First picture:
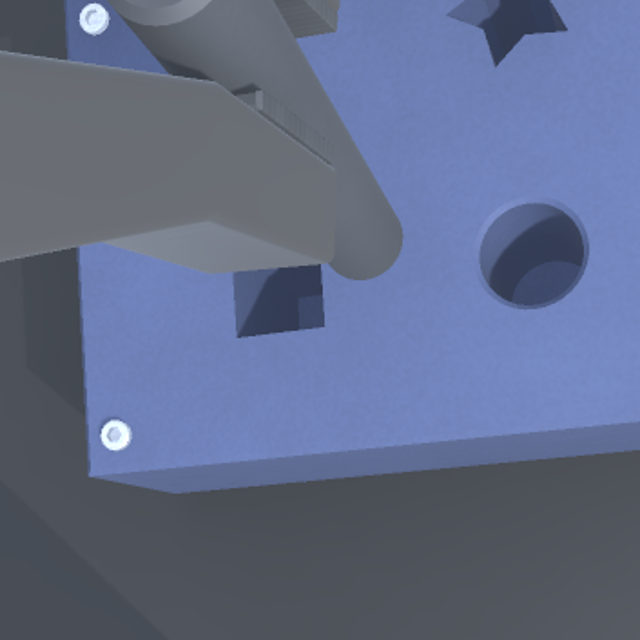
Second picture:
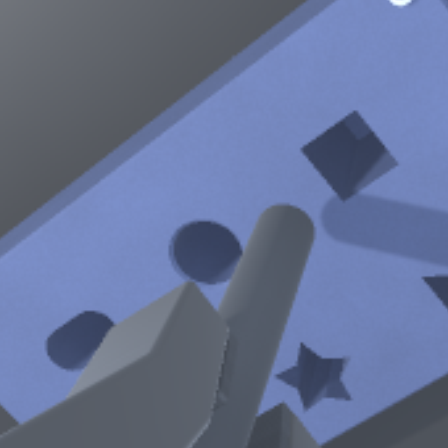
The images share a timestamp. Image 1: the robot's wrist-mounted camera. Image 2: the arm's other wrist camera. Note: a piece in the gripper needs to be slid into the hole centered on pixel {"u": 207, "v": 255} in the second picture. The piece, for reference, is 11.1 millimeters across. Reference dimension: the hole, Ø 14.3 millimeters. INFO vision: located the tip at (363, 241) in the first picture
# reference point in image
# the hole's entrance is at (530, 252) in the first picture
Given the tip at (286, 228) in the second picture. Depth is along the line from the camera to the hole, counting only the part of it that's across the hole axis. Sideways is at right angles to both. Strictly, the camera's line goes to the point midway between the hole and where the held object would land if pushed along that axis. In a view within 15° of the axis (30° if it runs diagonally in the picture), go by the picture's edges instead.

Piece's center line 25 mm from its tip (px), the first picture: (321, 180)
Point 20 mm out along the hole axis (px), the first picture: (510, 211)
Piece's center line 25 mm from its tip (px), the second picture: (258, 301)
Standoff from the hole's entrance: 9.2 mm
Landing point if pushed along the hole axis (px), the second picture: (293, 207)
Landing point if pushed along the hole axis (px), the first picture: (379, 258)
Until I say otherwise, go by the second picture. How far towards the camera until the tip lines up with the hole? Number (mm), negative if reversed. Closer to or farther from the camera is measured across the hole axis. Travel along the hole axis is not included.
-17.5
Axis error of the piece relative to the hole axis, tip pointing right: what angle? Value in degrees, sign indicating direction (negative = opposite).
+1
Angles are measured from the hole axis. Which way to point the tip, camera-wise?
Away from the camera.
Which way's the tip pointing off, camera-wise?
Toward the camera.
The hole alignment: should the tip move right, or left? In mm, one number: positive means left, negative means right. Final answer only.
+12.0
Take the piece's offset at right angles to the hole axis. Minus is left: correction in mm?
-12.0 mm
